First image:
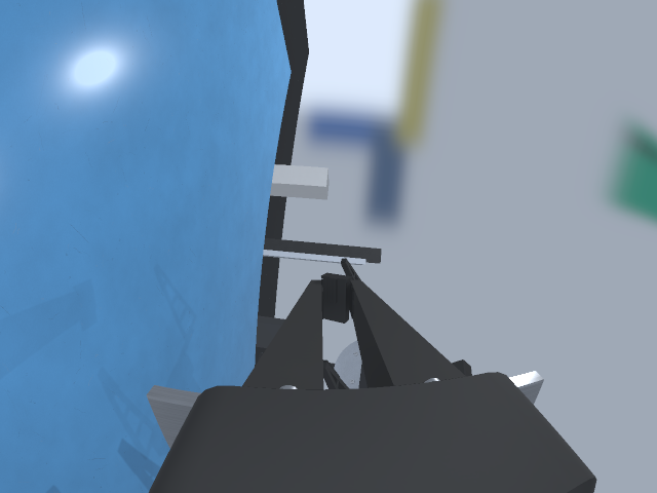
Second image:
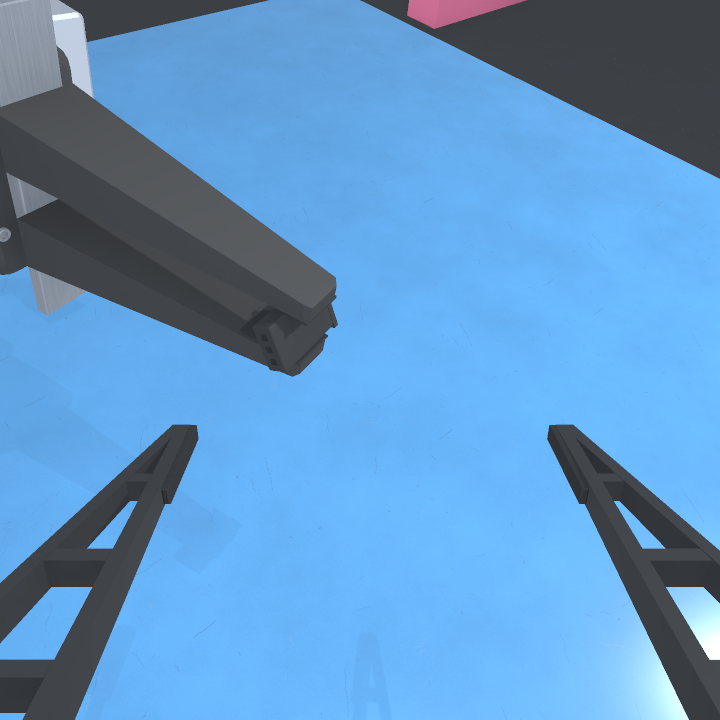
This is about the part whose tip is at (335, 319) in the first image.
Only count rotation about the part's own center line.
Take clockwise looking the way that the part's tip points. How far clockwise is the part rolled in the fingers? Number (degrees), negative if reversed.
30
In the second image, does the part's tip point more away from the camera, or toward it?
toward
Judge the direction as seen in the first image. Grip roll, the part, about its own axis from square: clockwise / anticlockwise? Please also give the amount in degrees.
clockwise, 30°
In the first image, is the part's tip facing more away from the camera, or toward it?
away
